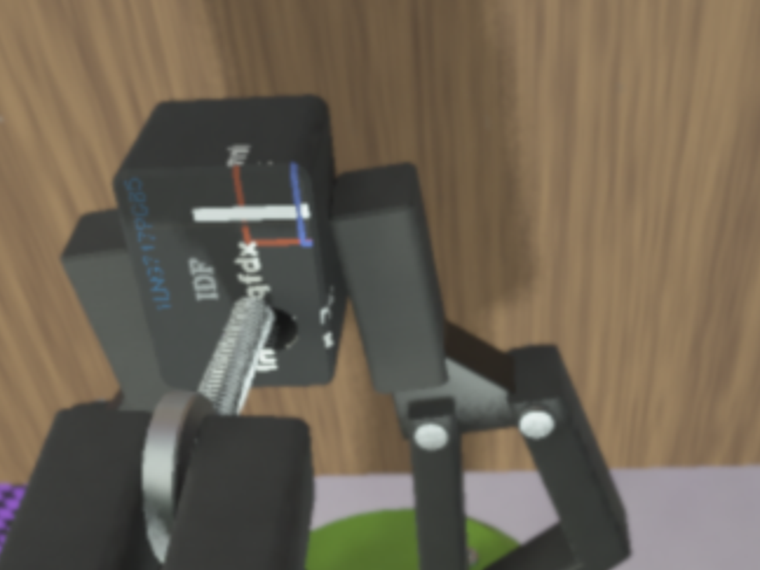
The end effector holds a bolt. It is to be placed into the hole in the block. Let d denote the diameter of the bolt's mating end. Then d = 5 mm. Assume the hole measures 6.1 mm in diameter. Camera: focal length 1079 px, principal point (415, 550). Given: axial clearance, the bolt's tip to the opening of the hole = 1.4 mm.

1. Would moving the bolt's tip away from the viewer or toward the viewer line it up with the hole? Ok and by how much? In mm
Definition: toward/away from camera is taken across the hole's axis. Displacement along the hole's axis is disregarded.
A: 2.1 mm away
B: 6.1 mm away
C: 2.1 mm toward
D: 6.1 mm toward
A
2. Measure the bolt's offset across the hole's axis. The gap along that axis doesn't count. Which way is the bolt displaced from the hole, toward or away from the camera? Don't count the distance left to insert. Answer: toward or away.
toward
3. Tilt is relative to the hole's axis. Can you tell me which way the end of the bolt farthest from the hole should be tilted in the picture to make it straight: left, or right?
Right
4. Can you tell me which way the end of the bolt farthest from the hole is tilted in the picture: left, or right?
Left
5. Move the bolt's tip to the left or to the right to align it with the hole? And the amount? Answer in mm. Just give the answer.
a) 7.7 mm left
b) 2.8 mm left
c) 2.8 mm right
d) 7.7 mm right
c
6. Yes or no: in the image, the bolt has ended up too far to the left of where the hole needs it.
Yes
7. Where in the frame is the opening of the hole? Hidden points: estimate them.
(273, 329)
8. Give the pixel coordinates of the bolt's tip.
(253, 314)
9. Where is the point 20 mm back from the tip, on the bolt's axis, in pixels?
(215, 410)
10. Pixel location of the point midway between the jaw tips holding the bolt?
(189, 455)
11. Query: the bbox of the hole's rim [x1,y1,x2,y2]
[249, 307, 298, 350]
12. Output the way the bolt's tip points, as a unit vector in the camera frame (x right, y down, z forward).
[0.10, -0.68, 0.73]
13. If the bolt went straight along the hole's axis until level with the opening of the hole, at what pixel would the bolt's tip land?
(255, 308)
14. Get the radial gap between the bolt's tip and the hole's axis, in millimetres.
3.5
